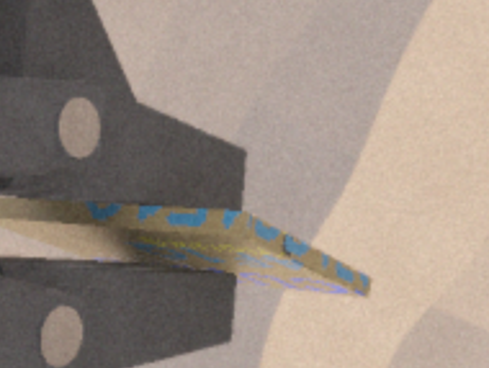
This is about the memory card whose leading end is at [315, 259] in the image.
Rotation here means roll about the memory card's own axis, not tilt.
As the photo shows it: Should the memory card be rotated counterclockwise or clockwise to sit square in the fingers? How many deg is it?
Counterclockwise, 11°

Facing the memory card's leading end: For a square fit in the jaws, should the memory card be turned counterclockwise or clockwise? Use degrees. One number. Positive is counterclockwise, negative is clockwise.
11

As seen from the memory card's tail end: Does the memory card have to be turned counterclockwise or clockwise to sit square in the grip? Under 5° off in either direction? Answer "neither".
Clockwise

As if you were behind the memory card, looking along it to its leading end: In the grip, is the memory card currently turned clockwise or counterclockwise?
Counterclockwise
